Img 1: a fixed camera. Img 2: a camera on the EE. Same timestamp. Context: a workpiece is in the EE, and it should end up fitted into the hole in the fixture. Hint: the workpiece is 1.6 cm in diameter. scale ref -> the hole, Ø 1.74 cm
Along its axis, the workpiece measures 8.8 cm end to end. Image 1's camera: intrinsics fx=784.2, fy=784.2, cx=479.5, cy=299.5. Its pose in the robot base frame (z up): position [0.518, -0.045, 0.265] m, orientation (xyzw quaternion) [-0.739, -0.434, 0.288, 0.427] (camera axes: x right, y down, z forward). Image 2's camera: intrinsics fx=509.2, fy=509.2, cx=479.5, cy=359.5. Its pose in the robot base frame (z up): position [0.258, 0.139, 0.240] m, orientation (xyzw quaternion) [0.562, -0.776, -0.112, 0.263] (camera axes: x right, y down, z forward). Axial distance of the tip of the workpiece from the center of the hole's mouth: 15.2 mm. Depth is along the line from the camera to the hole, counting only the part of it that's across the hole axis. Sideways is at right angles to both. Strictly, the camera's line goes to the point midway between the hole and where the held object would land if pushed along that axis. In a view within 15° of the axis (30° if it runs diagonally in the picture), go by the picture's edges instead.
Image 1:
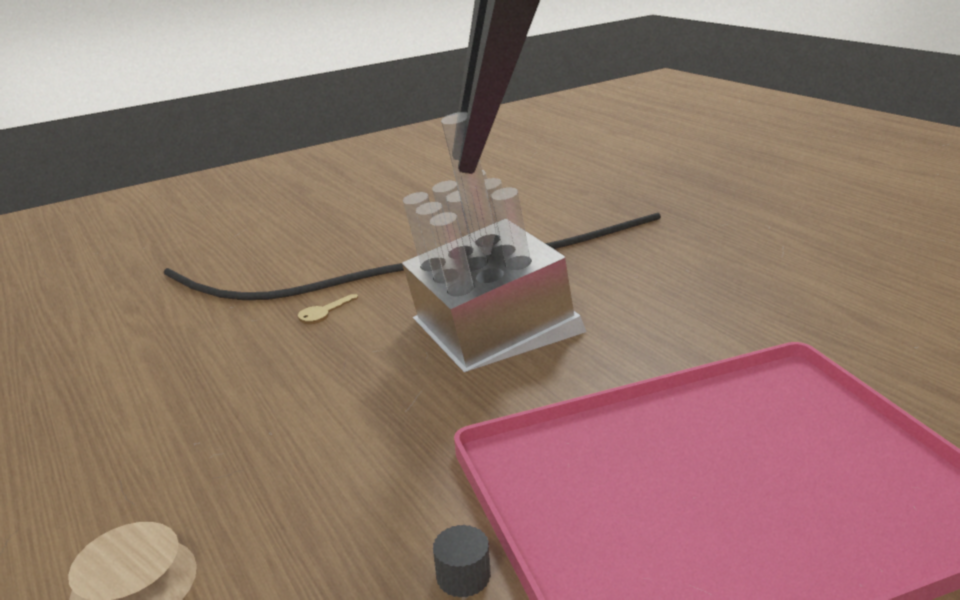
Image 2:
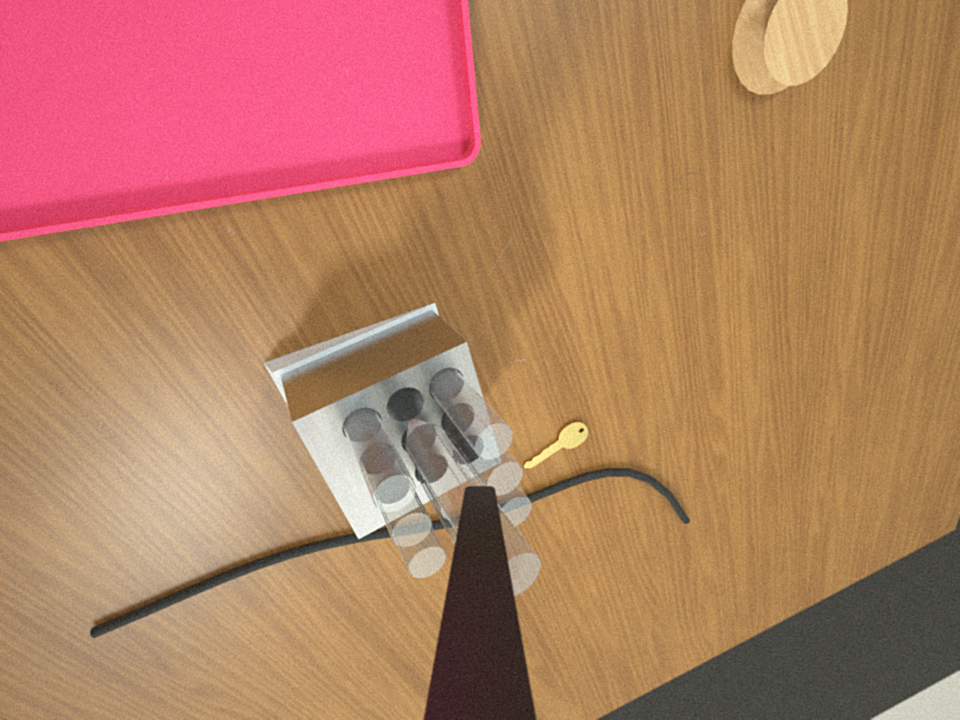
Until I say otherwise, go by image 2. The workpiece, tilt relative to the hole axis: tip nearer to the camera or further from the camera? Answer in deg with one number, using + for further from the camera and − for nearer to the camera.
0
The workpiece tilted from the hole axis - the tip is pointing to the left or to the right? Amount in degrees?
1° left
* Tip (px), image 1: (487, 253)
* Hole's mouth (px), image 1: (489, 275)
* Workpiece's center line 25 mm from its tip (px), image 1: (479, 217)
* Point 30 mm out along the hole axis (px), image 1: (480, 233)
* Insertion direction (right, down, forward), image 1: [0.20, 0.83, 0.52]
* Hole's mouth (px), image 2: (405, 404)
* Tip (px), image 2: (413, 423)
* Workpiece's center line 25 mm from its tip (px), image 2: (434, 455)
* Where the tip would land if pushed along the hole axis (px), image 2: (402, 405)
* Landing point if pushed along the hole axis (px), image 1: (492, 274)
